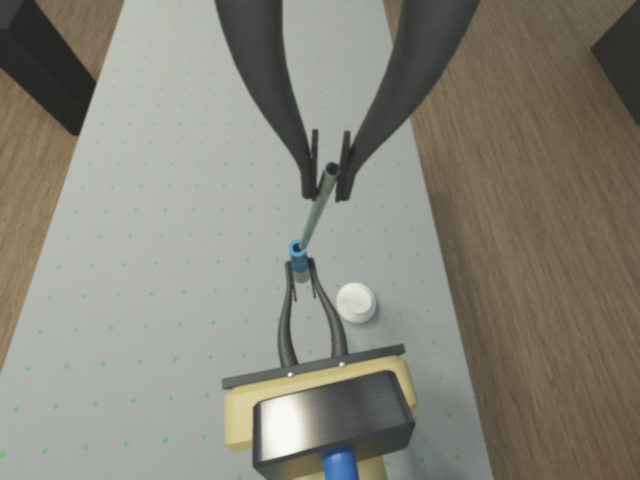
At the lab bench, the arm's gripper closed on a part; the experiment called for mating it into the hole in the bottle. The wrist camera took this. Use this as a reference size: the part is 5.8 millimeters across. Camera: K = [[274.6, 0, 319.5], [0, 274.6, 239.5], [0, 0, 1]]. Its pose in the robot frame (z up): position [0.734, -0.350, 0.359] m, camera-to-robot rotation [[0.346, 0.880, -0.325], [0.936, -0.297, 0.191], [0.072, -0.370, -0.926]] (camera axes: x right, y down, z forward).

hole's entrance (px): (297, 247)
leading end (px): (303, 245)
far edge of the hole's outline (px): (296, 243)
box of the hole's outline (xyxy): [292, 243, 302, 252]
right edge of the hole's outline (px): (302, 247)
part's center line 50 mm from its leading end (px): (311, 223)
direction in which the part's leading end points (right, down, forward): [-0.15, 0.26, 0.95]
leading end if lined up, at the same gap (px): (296, 243)
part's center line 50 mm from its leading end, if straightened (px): (300, 214)
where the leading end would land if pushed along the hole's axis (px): (303, 250)

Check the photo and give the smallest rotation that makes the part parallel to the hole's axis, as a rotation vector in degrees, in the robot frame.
[5, -8, 0]

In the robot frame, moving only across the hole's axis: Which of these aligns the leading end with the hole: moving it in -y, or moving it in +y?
-y

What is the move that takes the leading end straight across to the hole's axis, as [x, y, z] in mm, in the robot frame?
[-3.5, -3.6, -0.2]

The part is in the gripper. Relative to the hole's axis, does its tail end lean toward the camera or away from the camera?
toward

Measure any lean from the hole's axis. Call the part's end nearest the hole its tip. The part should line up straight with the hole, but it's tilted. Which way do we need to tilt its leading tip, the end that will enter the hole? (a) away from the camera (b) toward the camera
b

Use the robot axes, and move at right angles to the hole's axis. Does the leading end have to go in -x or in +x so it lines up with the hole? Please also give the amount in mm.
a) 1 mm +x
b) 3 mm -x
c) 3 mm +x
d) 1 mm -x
b

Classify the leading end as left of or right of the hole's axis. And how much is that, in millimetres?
right, 4 mm

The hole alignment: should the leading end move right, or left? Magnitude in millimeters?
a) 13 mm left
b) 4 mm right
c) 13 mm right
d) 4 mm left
d

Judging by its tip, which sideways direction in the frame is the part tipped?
Left

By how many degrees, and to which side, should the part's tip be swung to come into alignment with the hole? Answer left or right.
6 degrees, right

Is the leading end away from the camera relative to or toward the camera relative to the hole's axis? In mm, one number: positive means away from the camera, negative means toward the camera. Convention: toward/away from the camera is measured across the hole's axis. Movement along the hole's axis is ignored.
-3

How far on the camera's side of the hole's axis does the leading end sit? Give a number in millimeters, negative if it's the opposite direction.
+3
